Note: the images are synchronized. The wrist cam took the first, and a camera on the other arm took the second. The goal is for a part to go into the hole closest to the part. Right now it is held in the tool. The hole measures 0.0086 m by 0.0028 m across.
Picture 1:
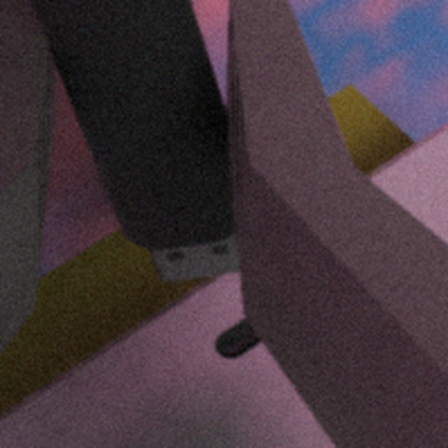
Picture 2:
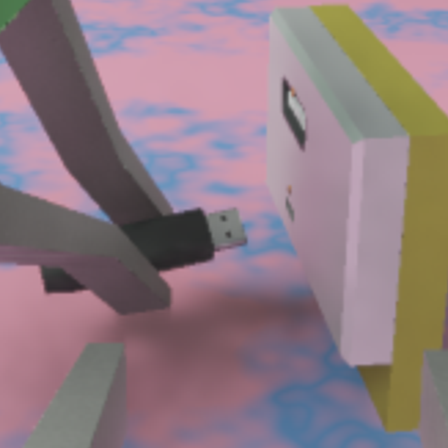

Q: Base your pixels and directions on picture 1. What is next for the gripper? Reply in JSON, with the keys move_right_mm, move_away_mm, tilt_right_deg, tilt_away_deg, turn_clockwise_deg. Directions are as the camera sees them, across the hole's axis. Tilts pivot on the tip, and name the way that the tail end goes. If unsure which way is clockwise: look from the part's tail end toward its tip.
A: {"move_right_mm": 3.7, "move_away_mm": 0.9, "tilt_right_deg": 9, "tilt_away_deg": -4, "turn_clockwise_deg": -36}

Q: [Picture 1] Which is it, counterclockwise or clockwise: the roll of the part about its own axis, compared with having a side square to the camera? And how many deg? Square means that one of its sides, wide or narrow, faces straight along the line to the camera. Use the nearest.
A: clockwise, 15°

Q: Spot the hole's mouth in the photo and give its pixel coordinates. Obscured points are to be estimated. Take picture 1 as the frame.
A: (257, 326)

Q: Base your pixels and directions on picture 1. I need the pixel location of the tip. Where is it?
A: (207, 266)

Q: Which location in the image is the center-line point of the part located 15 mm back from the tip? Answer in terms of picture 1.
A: (162, 143)

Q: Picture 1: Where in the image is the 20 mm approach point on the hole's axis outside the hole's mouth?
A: (244, 179)

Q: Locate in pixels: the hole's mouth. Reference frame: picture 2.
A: (289, 209)

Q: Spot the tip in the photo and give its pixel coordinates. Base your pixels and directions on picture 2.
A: (242, 225)

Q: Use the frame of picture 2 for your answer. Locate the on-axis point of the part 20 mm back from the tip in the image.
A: (144, 248)

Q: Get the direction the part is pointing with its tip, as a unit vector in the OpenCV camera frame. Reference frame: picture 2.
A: [0.97, -0.22, 0.14]

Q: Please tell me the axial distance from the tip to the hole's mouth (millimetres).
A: 10.4 mm

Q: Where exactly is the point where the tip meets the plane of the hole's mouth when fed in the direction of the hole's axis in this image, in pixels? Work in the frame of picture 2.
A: (293, 222)

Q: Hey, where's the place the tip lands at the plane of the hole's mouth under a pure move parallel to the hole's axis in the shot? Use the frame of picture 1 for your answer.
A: (215, 338)
